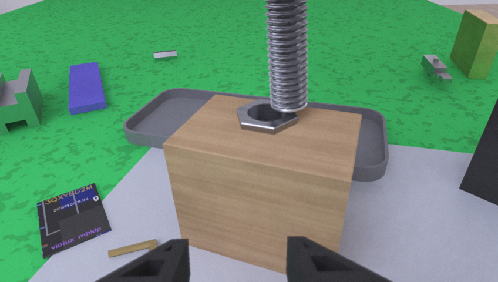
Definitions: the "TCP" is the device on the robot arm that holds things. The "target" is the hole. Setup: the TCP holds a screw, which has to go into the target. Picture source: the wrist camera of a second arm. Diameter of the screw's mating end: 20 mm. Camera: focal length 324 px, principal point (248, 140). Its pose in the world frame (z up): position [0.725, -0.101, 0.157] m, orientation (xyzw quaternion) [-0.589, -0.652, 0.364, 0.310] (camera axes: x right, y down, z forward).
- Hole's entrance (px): (266, 112)
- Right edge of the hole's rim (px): (285, 112)
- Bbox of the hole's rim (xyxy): [247, 103, 285, 121]
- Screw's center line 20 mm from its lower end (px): (287, 68)
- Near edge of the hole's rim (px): (265, 121)
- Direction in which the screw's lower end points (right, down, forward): [0.09, 0.85, 0.52]
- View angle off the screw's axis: 64.5 degrees
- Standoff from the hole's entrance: 3.0 mm
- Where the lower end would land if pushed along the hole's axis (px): (288, 109)
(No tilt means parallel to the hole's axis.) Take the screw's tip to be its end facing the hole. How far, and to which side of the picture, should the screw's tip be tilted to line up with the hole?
3.8° to the left
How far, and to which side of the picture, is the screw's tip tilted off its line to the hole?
3.8° to the right
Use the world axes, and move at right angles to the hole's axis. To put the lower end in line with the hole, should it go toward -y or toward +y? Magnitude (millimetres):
11.7 mm -y
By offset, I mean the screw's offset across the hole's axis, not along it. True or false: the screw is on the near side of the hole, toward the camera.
False
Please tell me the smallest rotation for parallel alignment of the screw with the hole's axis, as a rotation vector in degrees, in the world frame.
[-4, 1, 0]
